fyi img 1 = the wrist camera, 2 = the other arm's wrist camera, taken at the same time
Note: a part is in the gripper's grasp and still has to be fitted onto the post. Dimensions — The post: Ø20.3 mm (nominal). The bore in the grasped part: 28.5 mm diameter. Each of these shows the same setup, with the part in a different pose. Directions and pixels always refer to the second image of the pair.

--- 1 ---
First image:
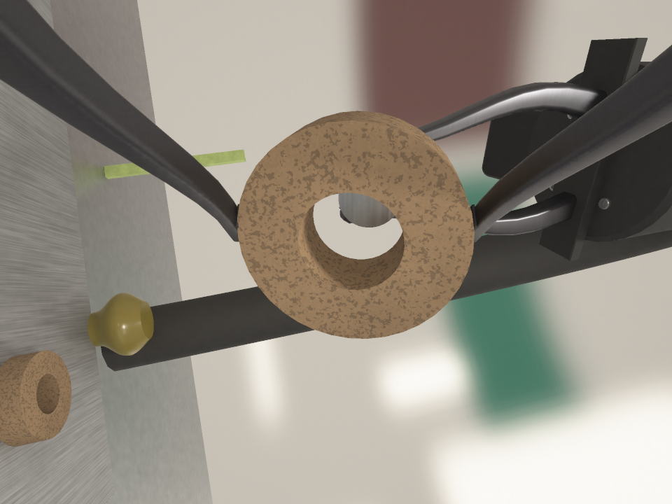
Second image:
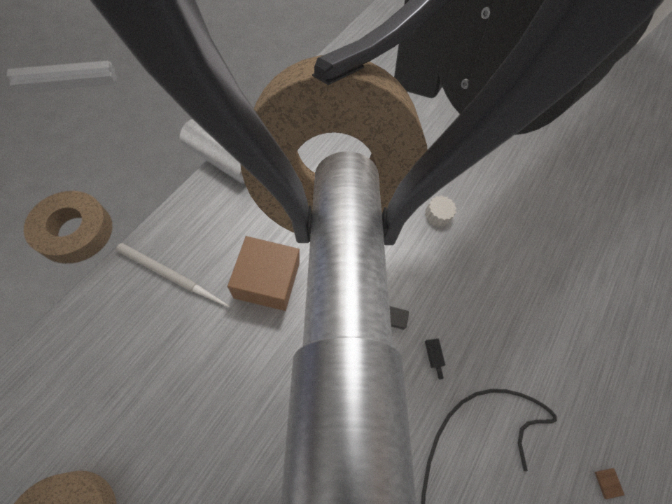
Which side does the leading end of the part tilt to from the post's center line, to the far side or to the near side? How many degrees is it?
9 degrees to the near side
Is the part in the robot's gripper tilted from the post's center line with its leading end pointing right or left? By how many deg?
0 degrees
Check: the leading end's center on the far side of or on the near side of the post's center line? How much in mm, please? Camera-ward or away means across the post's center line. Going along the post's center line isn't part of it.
3.8 mm to the far side
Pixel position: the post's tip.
[346, 177]
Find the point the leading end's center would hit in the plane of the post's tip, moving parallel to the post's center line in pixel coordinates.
[333, 186]

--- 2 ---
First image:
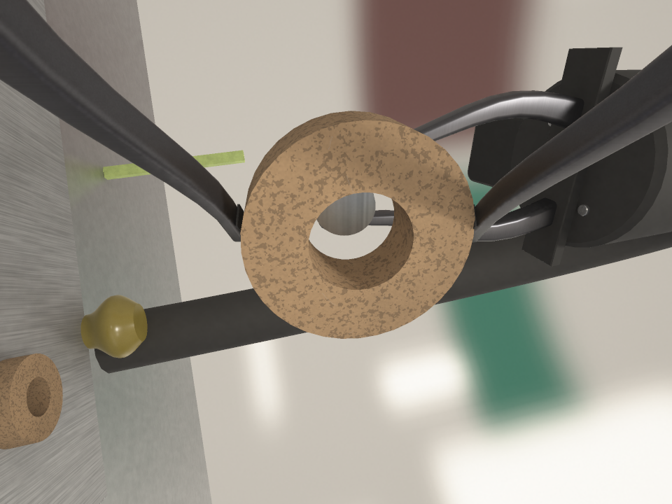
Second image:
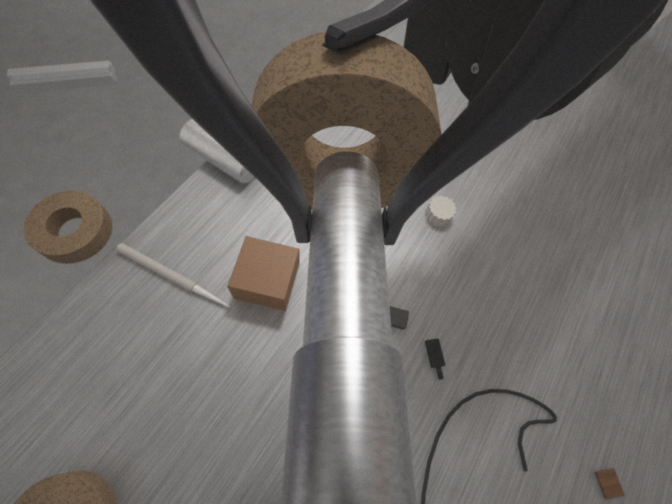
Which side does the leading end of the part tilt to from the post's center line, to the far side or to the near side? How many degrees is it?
9 degrees to the far side
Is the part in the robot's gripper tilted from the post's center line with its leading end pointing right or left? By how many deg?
0 degrees
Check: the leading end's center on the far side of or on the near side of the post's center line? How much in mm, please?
1.6 mm to the near side
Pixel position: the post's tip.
[346, 177]
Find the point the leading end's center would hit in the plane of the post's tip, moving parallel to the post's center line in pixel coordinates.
[343, 173]

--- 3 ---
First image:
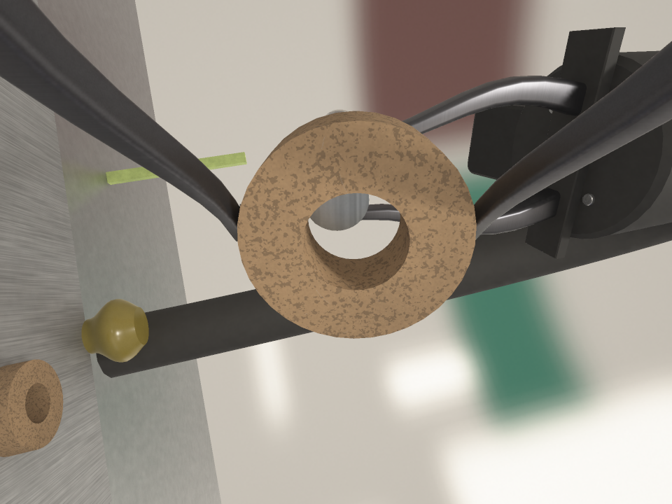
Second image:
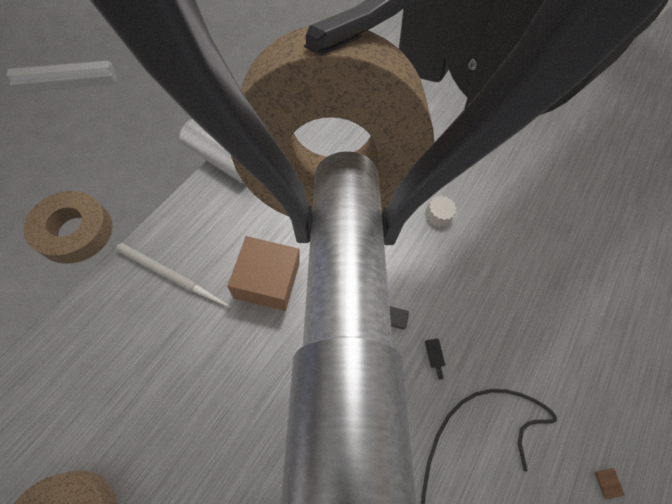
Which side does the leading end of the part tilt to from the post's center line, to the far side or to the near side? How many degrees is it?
0 degrees
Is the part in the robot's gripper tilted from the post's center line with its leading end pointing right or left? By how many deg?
0 degrees
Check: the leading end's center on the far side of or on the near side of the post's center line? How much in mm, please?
5.4 mm to the near side
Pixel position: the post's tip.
[346, 177]
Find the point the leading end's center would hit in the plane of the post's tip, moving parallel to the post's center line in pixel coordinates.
[331, 163]

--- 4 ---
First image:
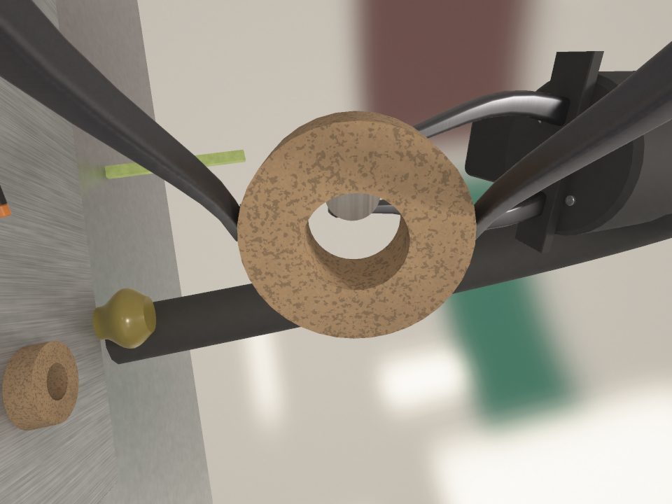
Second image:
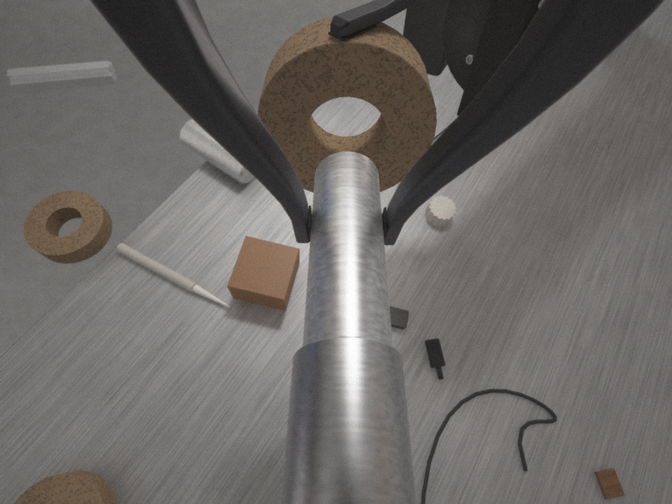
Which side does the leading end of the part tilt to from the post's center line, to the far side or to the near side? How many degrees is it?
0 degrees
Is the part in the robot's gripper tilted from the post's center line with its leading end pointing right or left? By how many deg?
0 degrees
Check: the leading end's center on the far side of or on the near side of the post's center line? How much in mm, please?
0.0 mm
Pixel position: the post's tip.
[346, 177]
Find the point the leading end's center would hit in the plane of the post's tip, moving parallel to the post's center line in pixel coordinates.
[346, 177]
